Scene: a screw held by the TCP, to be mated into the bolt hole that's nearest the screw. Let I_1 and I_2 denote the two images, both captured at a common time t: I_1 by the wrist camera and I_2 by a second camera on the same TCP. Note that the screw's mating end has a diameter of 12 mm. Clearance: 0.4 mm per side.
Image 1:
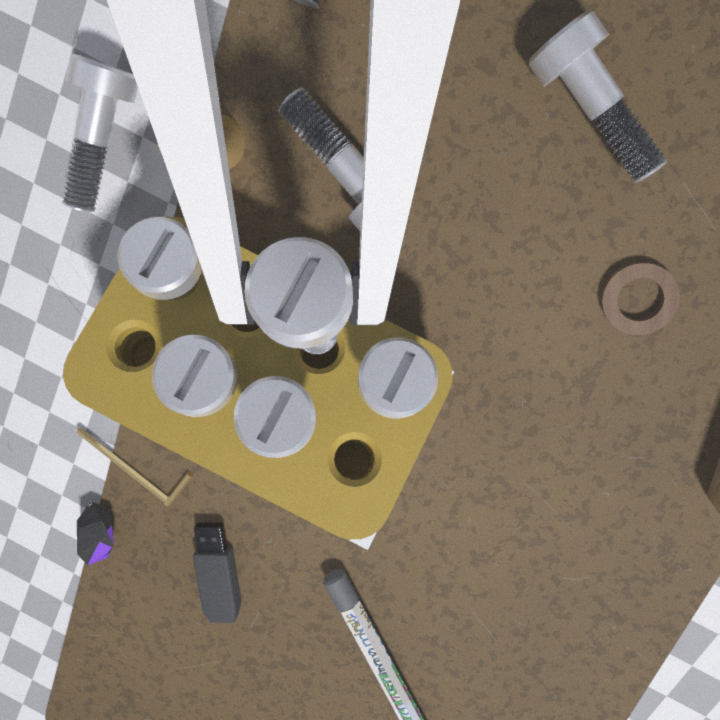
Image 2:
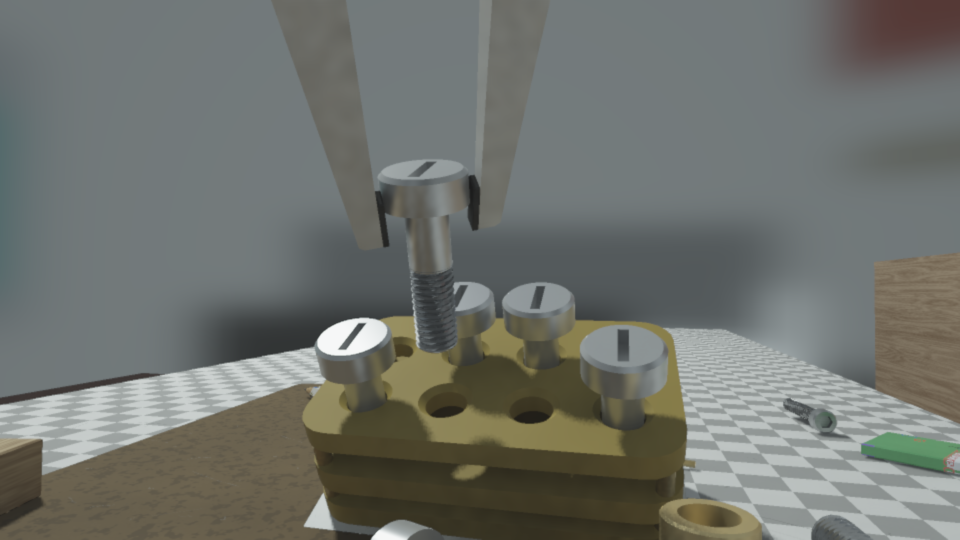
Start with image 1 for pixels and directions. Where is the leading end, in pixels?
[317, 334]

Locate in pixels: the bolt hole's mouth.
[318, 348]

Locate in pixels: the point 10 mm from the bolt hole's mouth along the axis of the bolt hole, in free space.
[318, 342]

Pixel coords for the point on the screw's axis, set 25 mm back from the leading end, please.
[309, 314]

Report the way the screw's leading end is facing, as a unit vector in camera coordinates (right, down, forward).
[0.01, 0.16, 0.99]

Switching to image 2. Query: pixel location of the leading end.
[437, 343]

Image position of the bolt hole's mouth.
[445, 399]

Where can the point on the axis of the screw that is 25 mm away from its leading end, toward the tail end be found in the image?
[430, 263]

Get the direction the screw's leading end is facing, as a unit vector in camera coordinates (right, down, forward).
[0.04, 0.91, 0.41]

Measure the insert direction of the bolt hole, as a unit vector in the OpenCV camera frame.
[0.10, 0.90, 0.42]

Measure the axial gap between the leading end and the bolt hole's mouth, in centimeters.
2.03

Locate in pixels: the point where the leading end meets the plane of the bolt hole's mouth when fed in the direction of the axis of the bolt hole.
[446, 400]

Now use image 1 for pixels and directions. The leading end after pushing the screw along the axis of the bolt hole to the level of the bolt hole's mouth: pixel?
[318, 346]

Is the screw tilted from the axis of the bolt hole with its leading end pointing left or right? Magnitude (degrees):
3 deg right

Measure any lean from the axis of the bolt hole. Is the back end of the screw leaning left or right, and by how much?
Left, 3°

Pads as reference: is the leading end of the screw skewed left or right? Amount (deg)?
3 deg right

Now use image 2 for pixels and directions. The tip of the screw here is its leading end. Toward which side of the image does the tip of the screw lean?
Left

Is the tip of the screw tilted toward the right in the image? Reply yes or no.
no
